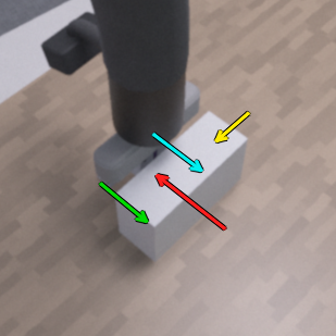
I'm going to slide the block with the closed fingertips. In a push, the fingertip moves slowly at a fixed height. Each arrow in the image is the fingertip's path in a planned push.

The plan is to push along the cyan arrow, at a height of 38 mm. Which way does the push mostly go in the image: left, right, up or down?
right

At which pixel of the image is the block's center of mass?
(182, 186)

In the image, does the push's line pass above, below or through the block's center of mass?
Above it

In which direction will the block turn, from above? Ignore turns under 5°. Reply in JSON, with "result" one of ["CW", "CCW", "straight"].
{"result": "CW"}
